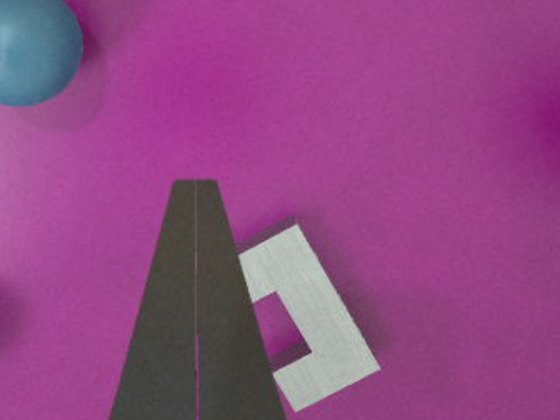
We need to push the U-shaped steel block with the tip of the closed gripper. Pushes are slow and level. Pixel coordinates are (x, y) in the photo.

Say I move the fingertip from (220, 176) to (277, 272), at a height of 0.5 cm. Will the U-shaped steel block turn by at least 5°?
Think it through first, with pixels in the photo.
In the photo, it goes mostly down.
The center of mass is at (300, 310).
The push's line passes through the center of mass.
Pushing down, through the center of mass, slides it with almost no turn.
Answer: No
